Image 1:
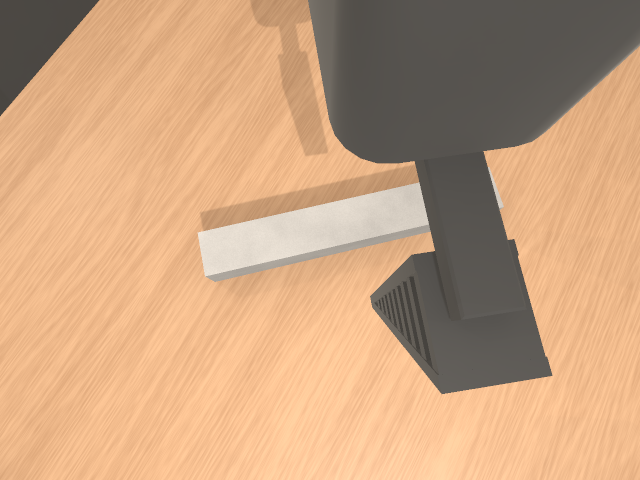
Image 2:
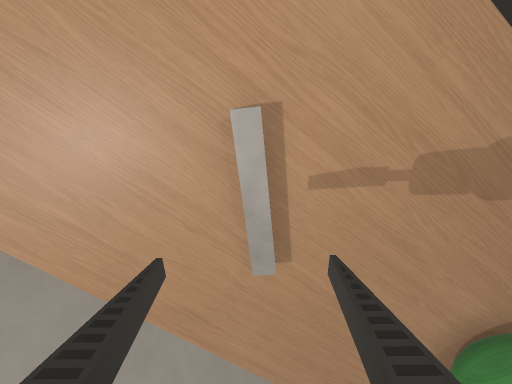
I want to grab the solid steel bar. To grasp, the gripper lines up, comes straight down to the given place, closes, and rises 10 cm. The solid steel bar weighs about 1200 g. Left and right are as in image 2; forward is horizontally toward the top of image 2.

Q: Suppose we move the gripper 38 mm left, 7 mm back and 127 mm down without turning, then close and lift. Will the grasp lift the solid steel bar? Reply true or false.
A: false

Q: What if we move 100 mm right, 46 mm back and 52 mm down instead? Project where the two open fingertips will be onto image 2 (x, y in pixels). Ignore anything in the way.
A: (297, 270) and (413, 268)

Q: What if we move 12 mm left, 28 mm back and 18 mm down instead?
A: (163, 281) and (302, 278)

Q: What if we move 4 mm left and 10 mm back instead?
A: (161, 279) and (321, 276)

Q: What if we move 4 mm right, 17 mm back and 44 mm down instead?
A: (191, 248) and (316, 246)

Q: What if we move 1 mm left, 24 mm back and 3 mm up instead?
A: (166, 298) and (324, 295)

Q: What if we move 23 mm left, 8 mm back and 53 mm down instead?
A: (162, 235) and (284, 232)

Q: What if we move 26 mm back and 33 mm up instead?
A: (149, 343) and (340, 341)

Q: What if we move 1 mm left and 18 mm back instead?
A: (166, 287) and (323, 285)
